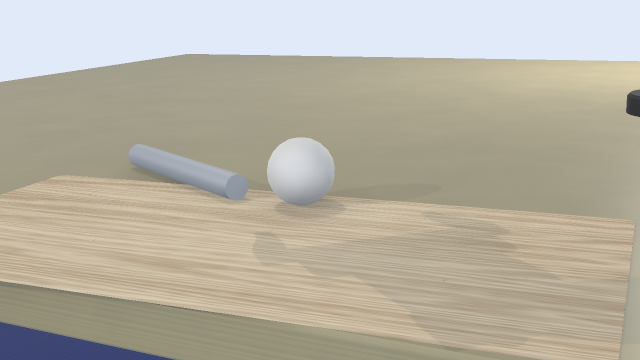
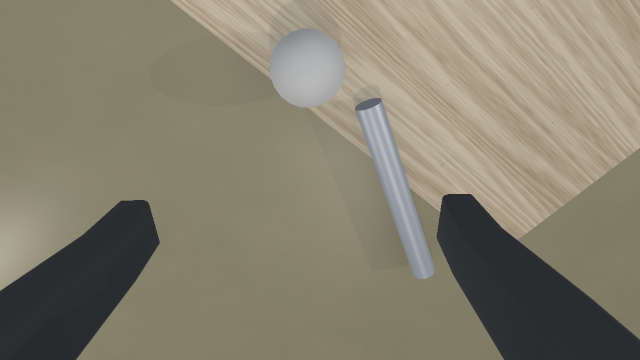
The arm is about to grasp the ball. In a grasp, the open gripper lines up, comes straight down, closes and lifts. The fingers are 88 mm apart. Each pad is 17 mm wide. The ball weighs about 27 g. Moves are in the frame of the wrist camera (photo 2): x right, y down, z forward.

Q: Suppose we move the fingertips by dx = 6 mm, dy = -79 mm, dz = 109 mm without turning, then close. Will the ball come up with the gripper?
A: Yes.

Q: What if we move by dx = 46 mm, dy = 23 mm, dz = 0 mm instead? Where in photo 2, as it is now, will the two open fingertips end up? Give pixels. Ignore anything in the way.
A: (301, 298) and (588, 294)

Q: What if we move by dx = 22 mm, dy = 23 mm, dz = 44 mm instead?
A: (250, 266) and (457, 262)

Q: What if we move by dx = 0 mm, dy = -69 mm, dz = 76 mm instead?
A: (219, 72) and (391, 68)

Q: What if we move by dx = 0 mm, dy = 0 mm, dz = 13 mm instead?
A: (171, 219) and (427, 214)

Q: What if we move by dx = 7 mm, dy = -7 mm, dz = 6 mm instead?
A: (183, 198) and (455, 193)

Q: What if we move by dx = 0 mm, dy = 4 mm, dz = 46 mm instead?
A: (201, 221) and (405, 217)

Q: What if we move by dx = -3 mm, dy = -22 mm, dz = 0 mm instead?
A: (145, 152) and (430, 146)
